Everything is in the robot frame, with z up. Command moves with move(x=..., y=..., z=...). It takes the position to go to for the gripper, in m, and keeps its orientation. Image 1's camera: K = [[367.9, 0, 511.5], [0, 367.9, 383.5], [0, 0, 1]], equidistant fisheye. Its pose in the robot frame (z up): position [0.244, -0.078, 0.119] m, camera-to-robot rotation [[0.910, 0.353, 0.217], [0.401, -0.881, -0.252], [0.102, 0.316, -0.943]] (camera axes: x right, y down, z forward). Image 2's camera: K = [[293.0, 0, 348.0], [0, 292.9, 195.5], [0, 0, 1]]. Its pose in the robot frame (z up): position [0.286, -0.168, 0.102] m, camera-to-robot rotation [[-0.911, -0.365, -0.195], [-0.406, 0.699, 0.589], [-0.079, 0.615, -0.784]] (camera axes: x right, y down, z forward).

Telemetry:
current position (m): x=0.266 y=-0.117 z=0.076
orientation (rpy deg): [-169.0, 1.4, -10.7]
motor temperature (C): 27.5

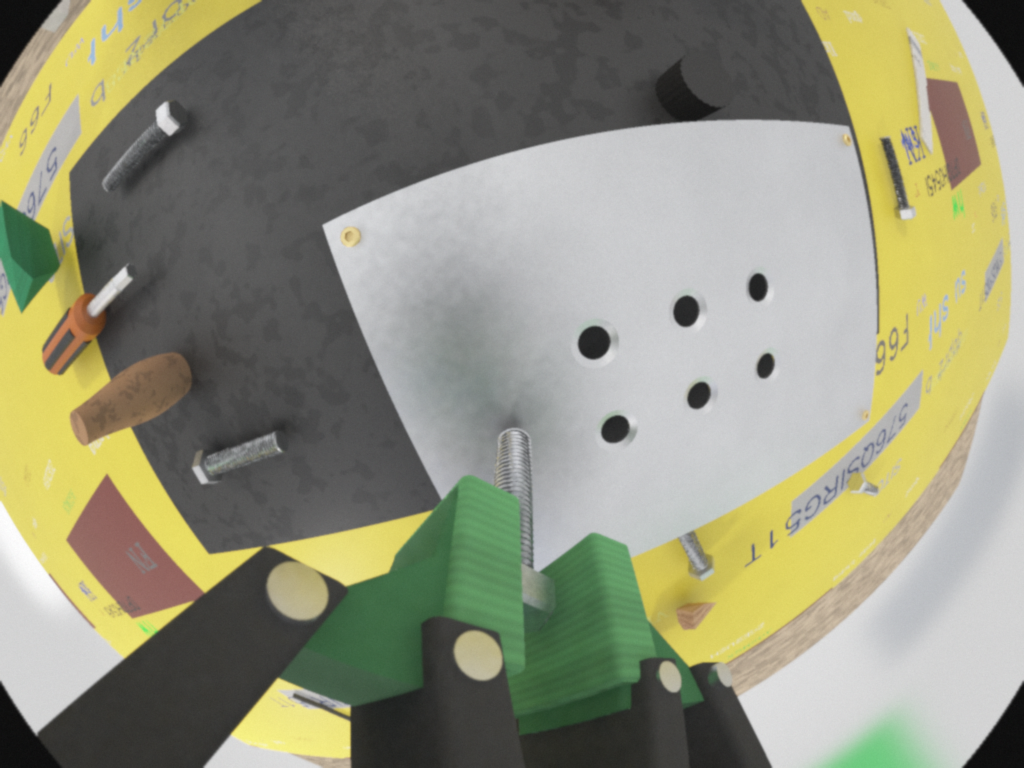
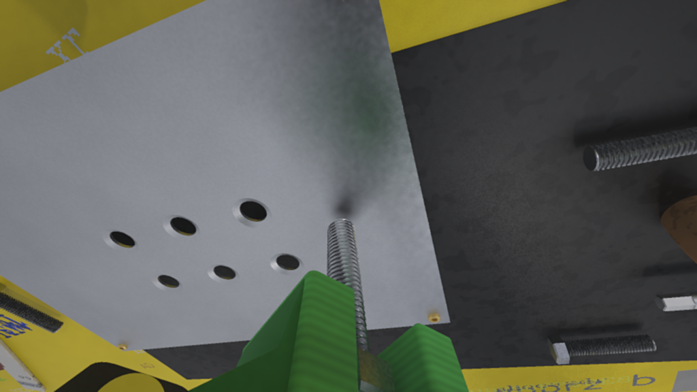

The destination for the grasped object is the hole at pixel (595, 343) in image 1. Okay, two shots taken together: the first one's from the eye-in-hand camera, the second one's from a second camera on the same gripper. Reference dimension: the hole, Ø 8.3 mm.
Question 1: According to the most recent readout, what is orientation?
[-169.0, 1.4, -10.7]

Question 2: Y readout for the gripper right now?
-0.117 m

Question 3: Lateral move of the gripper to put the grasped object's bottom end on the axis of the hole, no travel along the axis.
move(x=0.275, y=-0.089, z=0.076)
